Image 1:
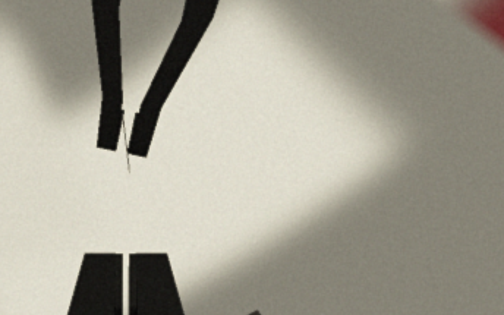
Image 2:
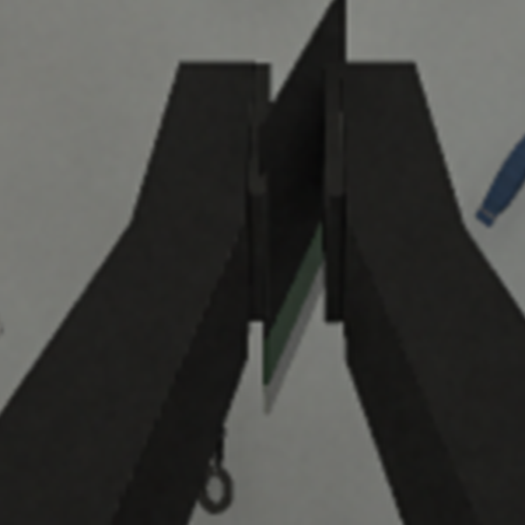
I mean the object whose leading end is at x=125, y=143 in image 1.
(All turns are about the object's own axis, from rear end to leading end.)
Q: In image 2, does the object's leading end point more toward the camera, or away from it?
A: away

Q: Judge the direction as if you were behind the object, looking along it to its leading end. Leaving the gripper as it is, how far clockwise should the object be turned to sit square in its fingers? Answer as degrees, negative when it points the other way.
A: -18.5
